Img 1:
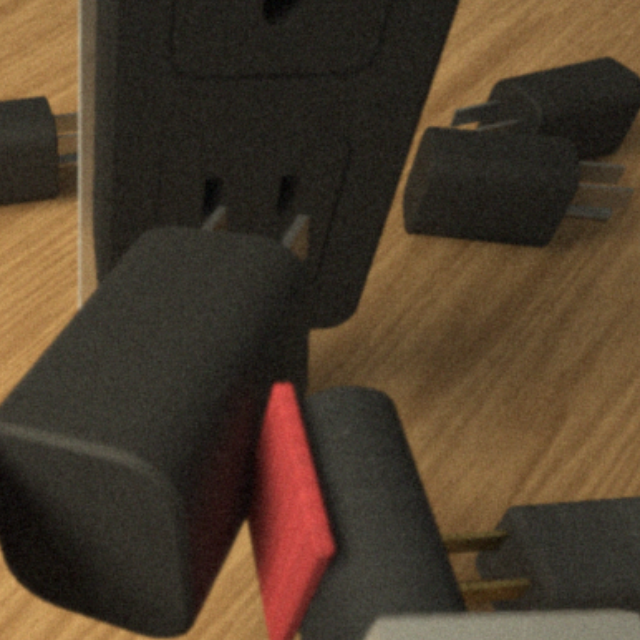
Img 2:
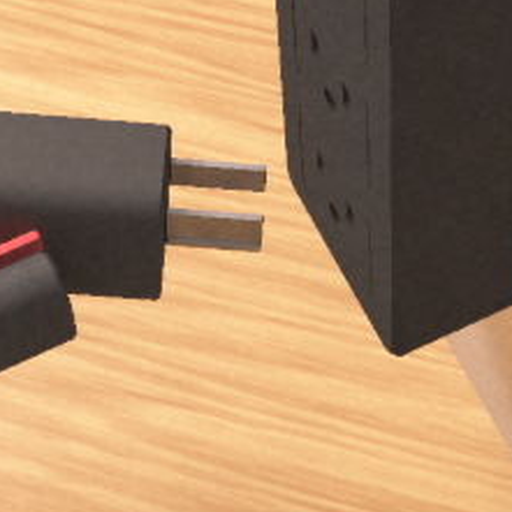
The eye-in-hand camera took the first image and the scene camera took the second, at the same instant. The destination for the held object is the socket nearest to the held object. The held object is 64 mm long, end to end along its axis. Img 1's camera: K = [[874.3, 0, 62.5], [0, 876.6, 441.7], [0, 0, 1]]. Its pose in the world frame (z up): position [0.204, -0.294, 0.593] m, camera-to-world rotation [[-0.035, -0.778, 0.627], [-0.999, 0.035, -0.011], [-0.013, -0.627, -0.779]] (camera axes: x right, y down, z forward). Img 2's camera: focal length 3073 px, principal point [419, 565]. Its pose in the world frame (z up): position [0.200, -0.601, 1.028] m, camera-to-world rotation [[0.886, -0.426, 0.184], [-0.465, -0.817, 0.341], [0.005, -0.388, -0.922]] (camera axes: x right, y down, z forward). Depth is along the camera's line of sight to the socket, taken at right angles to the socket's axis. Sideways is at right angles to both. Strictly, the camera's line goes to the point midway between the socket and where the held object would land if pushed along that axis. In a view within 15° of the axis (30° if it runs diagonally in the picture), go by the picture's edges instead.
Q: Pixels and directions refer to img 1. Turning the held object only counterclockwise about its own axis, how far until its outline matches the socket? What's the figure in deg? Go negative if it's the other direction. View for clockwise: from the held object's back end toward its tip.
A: -10.6
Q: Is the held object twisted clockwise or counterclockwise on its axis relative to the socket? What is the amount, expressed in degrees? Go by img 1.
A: 10.6° counterclockwise
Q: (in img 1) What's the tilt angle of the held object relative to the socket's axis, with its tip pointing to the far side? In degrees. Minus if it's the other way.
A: 15.9
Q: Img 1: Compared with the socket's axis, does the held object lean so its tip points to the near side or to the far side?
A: far side
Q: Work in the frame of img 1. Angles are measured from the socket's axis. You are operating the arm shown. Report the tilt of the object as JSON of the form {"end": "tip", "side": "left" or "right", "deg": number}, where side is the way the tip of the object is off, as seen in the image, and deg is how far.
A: {"end": "tip", "side": "right", "deg": 25.6}
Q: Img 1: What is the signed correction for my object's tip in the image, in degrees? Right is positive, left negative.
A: -25.6°
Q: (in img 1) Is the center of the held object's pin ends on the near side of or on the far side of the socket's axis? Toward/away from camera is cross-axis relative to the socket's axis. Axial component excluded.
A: near side
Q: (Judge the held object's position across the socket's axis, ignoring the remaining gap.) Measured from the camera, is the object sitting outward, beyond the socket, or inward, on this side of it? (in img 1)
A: Inward
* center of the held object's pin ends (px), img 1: [263, 257]
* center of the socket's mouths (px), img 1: [244, 221]
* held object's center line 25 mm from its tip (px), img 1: [205, 347]
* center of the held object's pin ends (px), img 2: [263, 221]
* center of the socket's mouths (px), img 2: [335, 202]
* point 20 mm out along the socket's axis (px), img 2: [244, 242]
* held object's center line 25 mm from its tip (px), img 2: [134, 211]
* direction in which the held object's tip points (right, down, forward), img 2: [1.00, 0.07, 0.07]
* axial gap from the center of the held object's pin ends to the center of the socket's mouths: 15.5 mm
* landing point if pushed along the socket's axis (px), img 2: [334, 189]
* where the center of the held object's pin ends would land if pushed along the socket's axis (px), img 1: [247, 198]
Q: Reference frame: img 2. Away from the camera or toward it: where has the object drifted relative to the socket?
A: Toward it
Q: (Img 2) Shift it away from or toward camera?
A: Away
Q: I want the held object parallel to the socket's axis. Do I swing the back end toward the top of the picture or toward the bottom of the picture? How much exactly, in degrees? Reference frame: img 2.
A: 28.3° down
